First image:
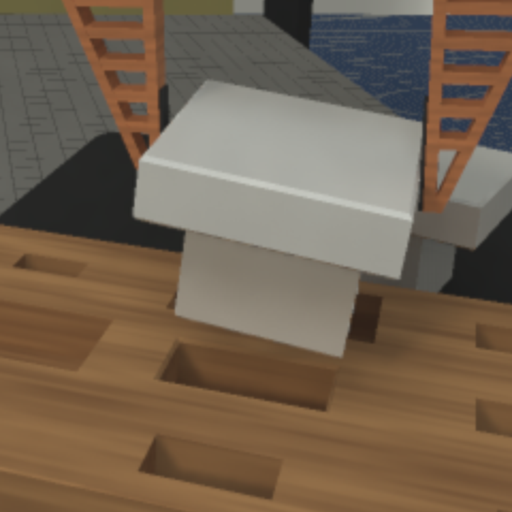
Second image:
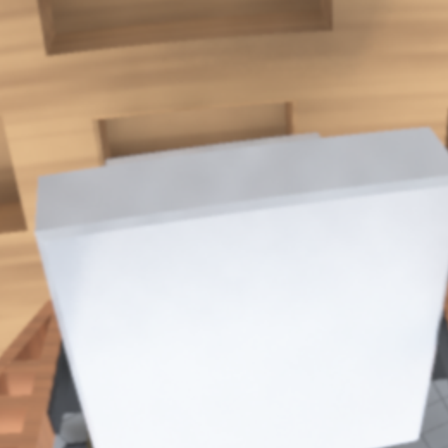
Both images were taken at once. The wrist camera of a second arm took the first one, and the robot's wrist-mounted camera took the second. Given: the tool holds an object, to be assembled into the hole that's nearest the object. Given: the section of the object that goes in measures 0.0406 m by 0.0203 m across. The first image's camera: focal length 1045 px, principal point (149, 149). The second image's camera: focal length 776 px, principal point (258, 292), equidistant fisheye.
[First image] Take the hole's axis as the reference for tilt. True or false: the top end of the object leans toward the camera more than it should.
True

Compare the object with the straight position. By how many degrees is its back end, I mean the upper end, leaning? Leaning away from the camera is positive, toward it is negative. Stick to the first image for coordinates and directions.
-4°

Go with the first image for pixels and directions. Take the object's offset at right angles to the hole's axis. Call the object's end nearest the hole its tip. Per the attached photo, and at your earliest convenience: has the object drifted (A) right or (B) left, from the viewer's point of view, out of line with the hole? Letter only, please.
A

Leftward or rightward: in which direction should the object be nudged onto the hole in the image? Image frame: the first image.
Leftward

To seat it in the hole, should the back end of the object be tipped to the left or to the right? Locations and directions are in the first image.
left

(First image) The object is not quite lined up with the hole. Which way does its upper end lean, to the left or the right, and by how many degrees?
To the right, 4°
